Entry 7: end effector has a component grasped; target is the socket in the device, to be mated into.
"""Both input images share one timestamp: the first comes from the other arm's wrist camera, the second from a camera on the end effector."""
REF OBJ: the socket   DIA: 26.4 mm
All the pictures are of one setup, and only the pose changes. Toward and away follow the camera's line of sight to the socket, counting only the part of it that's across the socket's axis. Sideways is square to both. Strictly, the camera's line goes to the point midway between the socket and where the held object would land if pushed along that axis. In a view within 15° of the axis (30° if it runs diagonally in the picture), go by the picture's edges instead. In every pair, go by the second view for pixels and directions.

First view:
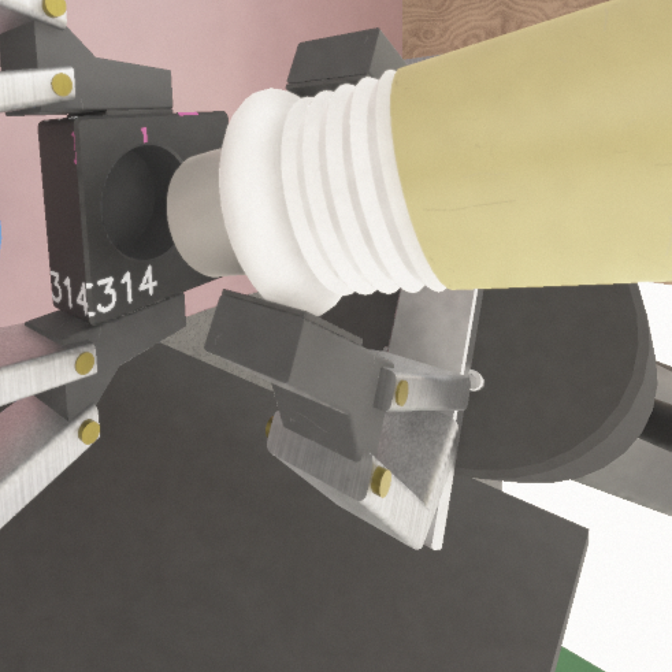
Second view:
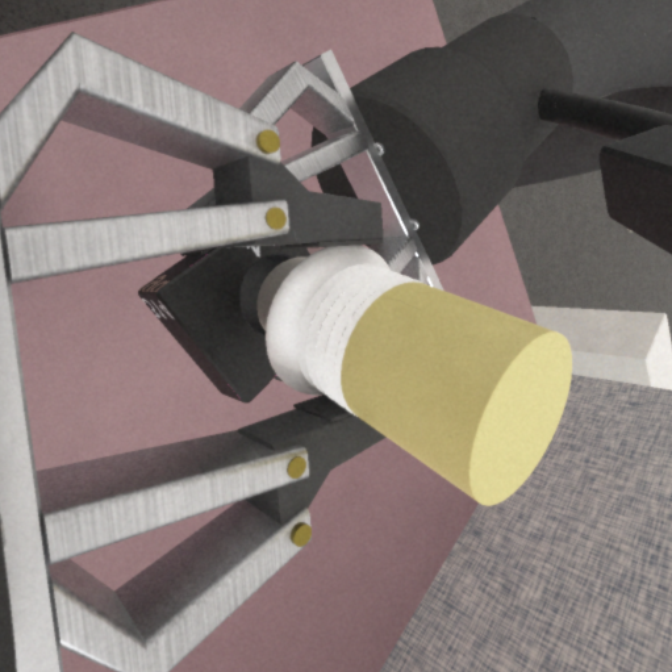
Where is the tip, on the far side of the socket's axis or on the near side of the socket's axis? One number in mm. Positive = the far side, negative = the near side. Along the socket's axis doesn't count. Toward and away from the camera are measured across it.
-3.5

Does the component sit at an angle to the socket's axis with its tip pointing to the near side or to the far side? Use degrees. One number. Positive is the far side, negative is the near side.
-2

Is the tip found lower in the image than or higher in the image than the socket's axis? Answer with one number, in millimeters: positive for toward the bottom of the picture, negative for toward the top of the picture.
+0.3
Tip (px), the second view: [294, 298]
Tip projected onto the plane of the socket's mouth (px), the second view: [269, 296]
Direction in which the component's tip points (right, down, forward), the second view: [-0.70, -0.27, 0.66]

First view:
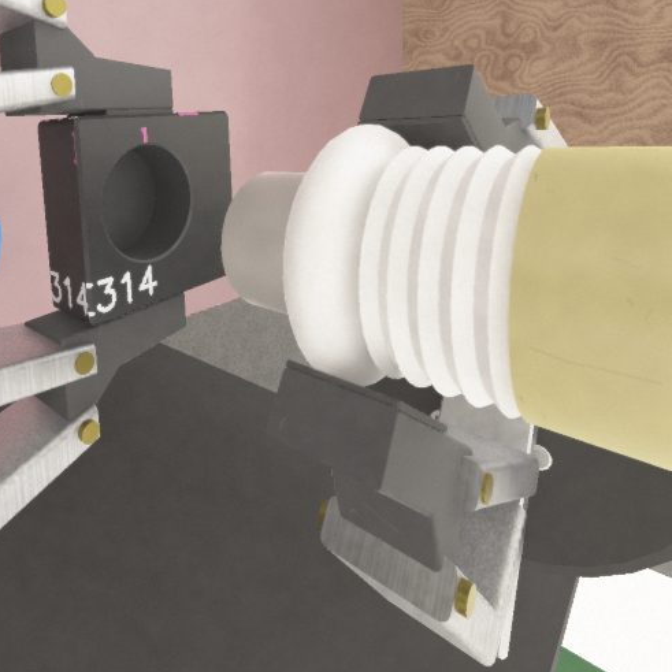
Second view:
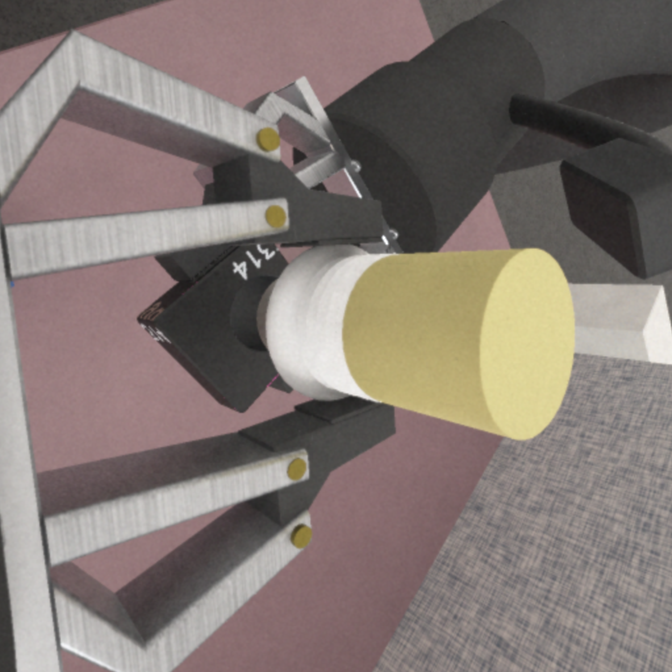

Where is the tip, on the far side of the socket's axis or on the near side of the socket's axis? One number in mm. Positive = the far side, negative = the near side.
-7.1

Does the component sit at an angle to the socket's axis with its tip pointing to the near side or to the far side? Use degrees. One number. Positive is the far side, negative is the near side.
0

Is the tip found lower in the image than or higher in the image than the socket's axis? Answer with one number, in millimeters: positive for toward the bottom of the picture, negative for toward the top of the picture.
-0.1
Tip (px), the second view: [294, 316]
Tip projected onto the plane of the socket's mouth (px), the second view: [248, 311]
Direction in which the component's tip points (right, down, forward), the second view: [-0.72, -0.02, 0.70]

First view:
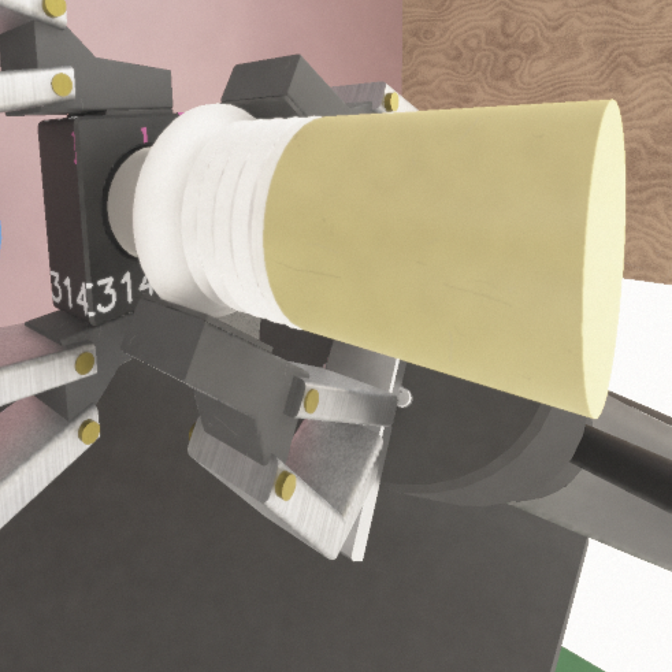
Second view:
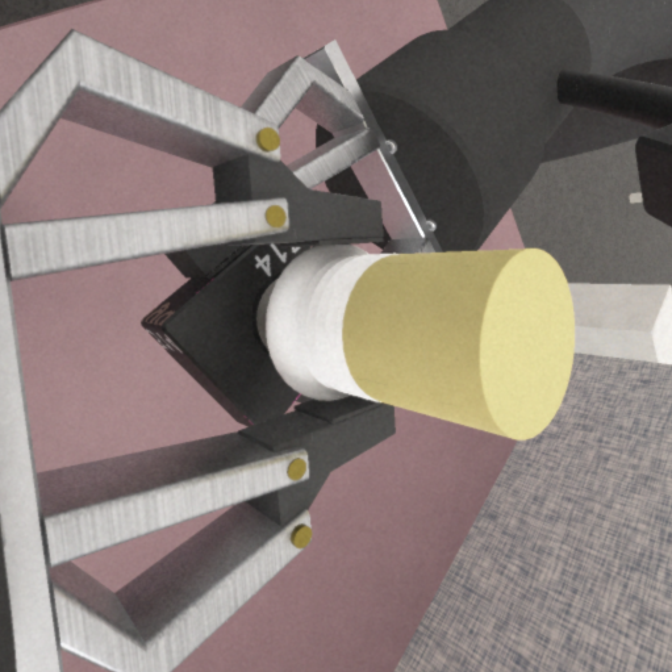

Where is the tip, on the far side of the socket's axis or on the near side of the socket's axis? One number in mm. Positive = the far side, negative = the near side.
0.0

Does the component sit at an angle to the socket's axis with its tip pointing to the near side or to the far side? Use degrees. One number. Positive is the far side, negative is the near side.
0

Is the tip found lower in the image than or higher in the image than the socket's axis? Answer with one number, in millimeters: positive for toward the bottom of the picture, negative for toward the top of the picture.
0.0
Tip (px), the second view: [294, 316]
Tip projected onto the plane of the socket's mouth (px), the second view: [294, 316]
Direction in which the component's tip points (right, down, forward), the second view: [-0.72, -0.02, 0.70]

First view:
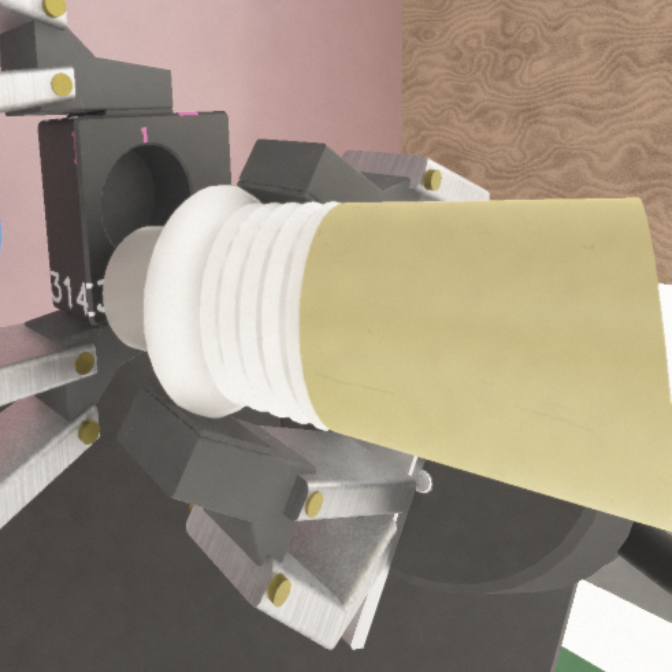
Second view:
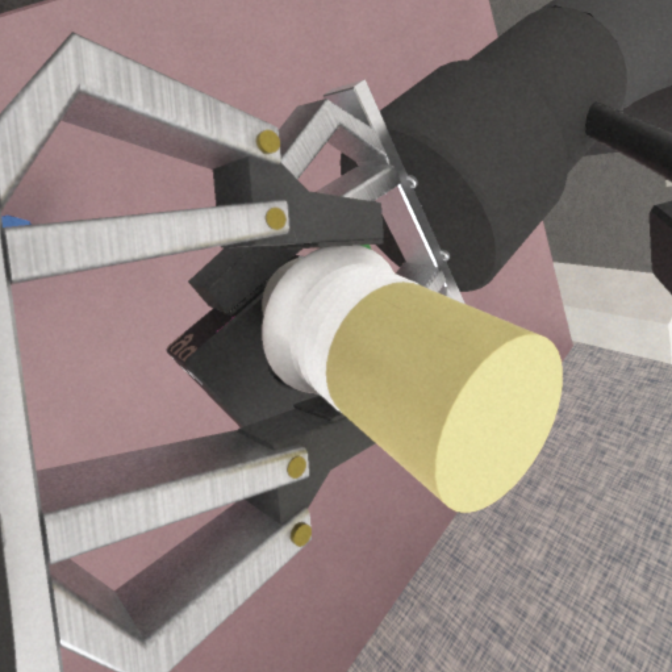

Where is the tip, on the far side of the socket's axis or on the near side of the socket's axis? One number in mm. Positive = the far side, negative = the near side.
-11.4

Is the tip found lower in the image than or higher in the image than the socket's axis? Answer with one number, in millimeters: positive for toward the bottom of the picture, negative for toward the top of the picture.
-14.0
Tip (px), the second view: [301, 297]
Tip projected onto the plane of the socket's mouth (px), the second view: [293, 295]
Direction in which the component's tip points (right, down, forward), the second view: [-0.63, -0.28, 0.73]

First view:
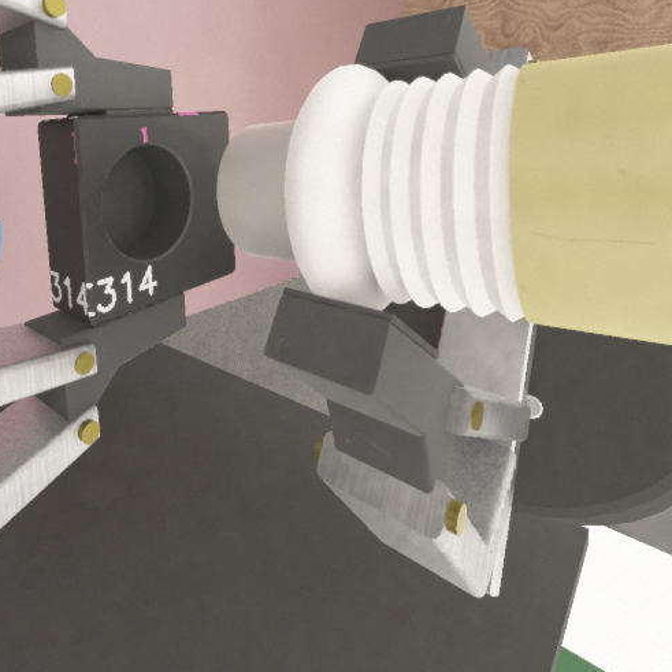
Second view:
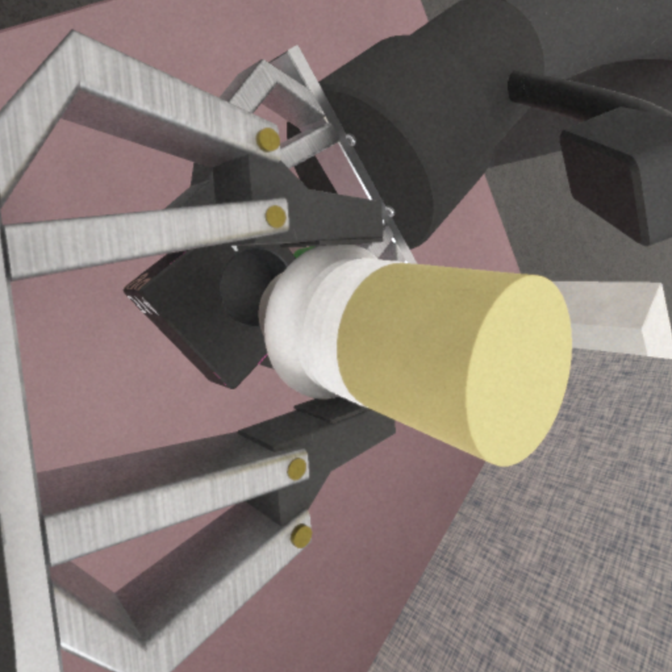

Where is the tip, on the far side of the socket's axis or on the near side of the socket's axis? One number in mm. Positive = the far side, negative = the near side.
-1.3

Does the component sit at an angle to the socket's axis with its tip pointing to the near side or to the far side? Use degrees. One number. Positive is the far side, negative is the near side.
+2

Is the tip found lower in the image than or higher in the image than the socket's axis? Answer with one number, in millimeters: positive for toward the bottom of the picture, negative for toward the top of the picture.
+6.4
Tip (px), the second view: [296, 310]
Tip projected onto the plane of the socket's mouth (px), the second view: [254, 306]
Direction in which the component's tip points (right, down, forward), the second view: [-0.69, -0.10, 0.72]
